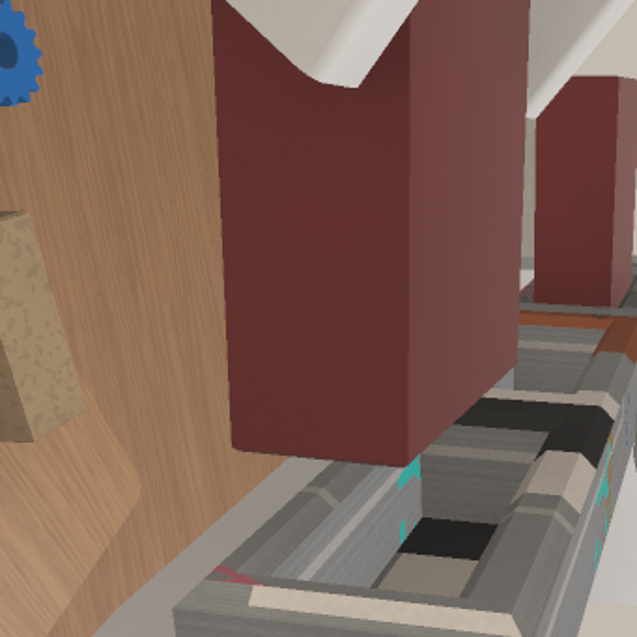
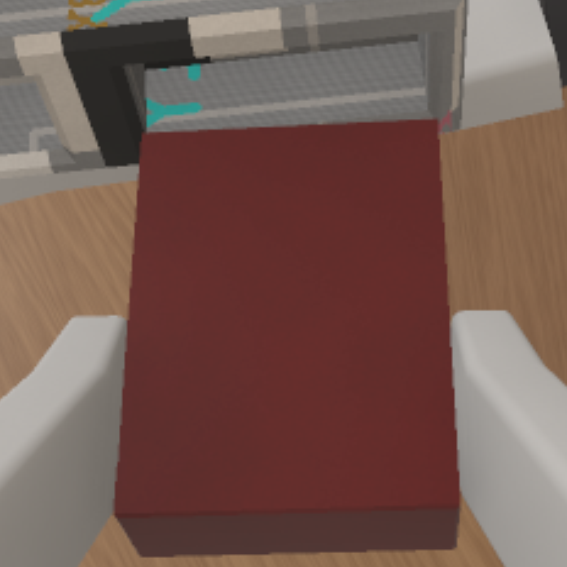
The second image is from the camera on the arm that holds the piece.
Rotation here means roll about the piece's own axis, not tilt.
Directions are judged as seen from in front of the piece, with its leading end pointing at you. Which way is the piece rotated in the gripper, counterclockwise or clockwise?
clockwise

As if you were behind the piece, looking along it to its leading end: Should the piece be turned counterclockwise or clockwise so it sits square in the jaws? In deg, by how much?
clockwise, 3.6°

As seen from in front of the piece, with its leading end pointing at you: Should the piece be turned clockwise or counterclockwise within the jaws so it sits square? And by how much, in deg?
counterclockwise, 3.6°

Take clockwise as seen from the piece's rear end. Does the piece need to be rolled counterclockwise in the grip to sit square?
no
